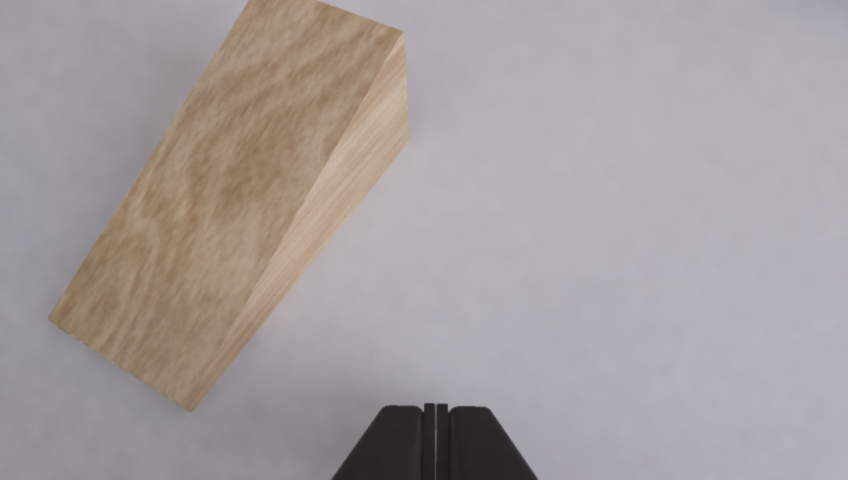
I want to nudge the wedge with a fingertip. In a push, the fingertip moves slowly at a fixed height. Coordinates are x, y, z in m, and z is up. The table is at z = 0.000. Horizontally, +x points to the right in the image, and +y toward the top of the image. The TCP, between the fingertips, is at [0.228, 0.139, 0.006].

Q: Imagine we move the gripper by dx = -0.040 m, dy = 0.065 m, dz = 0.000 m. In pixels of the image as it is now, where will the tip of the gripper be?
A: [251, 148]

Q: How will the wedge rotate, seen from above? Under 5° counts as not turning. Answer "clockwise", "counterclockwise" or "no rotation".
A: clockwise

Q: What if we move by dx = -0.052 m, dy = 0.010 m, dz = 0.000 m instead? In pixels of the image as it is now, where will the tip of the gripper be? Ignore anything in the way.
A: [133, 381]

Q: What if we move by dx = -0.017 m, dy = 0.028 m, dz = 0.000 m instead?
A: [343, 291]
